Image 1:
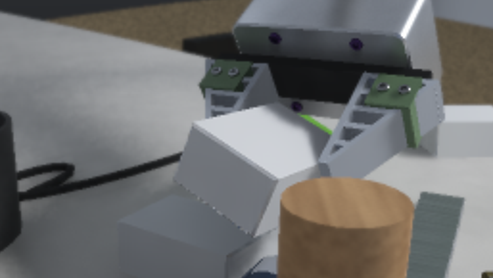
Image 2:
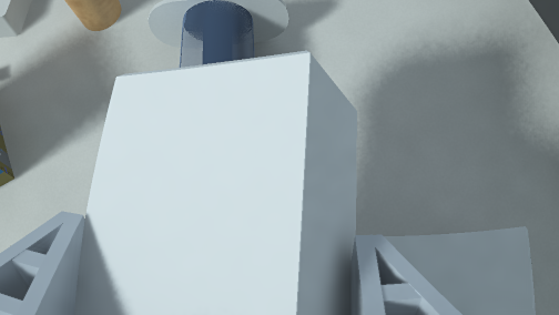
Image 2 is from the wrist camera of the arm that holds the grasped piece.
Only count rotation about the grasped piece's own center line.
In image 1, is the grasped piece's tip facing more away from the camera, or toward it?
toward

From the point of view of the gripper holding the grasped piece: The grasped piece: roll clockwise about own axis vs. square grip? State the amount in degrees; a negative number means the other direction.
-23

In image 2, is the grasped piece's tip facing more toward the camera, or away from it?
away

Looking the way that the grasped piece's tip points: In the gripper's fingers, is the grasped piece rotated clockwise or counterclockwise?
counterclockwise
